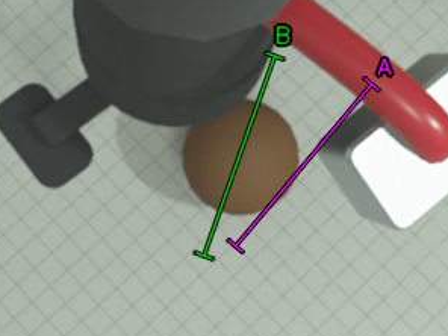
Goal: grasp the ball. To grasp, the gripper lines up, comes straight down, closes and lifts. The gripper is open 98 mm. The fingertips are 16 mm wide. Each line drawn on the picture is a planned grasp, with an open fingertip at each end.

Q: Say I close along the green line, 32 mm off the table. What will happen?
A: It's held firmly, and lifts cleanly.
